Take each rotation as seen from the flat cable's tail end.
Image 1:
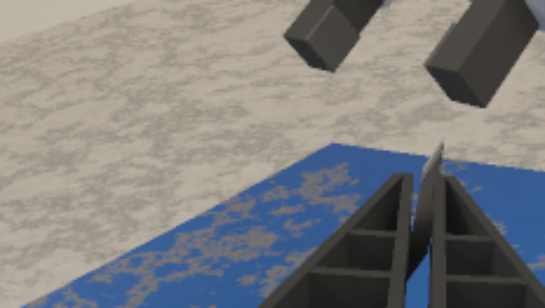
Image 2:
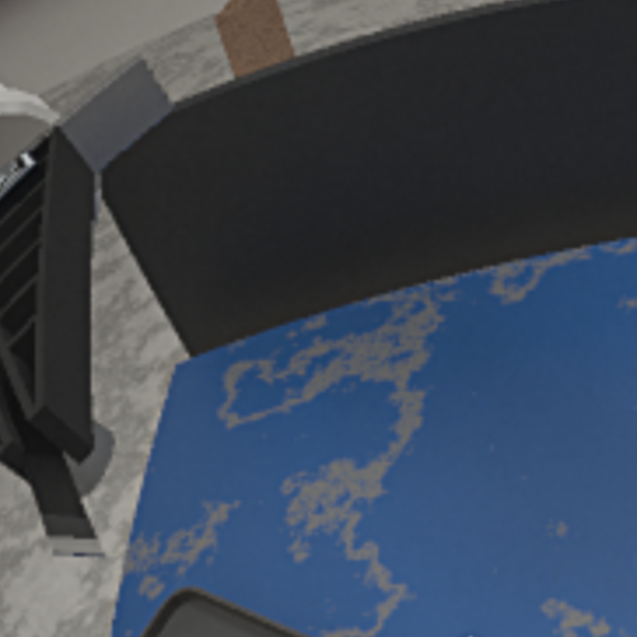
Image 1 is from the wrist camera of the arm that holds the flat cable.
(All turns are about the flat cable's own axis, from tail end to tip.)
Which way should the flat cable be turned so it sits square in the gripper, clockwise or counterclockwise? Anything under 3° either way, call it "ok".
Counterclockwise
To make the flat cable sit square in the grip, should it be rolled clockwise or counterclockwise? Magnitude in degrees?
Counterclockwise, 29°
